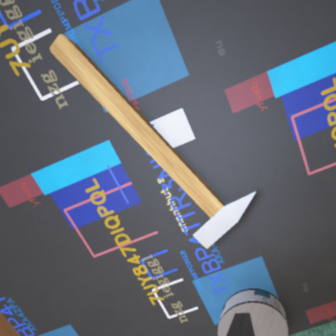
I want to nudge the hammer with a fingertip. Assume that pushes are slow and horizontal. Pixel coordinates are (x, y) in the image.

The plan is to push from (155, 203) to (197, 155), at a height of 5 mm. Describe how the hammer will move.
It slides, and turns clockwise by about 30° (seen from above).
